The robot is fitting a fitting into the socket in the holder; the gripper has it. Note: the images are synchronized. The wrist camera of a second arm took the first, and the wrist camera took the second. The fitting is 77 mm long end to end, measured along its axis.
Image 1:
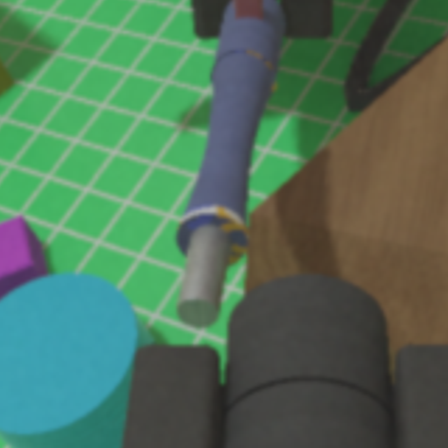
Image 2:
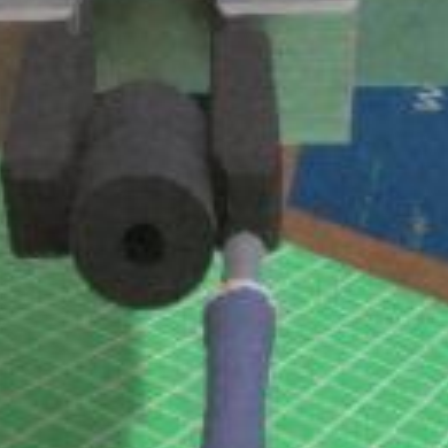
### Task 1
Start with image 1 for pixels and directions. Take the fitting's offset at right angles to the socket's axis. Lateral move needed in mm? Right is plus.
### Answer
11.1 mm
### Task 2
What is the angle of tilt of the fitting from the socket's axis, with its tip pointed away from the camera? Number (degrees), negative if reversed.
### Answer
-3
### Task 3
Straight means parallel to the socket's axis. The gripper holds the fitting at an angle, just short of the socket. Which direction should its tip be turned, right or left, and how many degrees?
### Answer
Right, 4 degrees
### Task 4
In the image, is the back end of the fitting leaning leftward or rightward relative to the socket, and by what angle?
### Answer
Rightward, 4°
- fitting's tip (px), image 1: (197,313)
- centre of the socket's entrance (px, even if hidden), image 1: (307,331)
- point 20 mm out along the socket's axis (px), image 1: (306,200)
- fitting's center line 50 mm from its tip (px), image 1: (247,59)
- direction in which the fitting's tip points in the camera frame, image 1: [-0.06, 0.72, -0.69]
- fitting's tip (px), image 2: (244,251)
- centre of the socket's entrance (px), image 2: (142,245)
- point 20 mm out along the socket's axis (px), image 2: (138,347)
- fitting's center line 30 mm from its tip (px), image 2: (233,432)
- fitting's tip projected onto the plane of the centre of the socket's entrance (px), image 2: (243,240)
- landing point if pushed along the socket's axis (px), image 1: (196,330)
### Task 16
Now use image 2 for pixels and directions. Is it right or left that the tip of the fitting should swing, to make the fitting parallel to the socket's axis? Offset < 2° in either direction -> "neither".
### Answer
left
